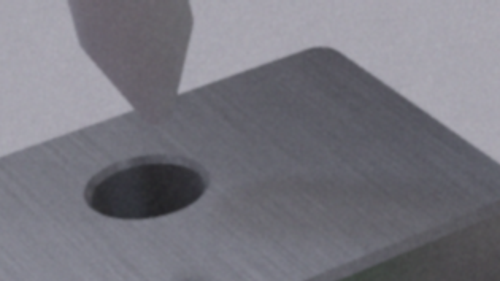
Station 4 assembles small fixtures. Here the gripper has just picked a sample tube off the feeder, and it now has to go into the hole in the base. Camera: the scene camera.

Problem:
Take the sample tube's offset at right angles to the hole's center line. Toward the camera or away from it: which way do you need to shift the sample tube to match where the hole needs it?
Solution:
Away

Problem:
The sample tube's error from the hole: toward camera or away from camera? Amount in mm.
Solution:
Toward camera, 4.5 mm.

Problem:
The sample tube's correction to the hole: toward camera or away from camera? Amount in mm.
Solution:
Away from camera, 4.5 mm.

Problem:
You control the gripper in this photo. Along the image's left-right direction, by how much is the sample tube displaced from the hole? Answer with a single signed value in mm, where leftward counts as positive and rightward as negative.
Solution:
-2.3 mm

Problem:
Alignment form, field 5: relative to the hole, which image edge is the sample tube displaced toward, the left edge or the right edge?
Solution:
Right edge

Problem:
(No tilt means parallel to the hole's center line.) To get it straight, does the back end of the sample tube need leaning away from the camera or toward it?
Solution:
Away from the camera

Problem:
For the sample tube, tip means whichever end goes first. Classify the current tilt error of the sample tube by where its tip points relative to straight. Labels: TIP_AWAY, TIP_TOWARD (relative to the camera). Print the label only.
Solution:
TIP_AWAY

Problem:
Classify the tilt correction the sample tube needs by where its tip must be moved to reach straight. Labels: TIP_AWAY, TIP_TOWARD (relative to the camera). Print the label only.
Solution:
TIP_TOWARD

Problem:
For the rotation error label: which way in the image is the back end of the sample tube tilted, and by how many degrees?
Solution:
Left, 3.3°

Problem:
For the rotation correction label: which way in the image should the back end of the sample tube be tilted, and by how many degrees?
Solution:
Right, 3.3°

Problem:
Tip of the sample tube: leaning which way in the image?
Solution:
Right
